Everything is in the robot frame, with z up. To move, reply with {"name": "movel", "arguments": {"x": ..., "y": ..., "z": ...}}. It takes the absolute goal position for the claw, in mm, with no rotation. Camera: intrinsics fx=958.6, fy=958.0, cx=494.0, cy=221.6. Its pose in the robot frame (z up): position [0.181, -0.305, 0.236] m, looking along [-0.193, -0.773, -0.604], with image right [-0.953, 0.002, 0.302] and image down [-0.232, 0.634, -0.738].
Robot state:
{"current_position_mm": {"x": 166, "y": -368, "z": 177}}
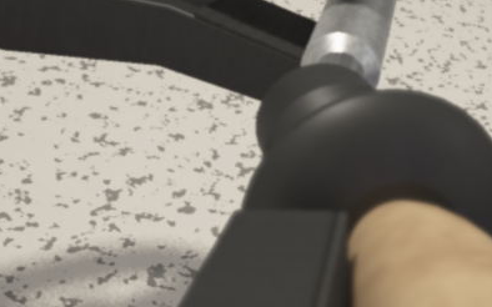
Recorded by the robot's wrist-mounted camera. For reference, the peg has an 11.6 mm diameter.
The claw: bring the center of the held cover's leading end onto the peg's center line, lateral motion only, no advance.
{"name": "movel", "arguments": {"x": 166, "y": -368, "z": 176}}
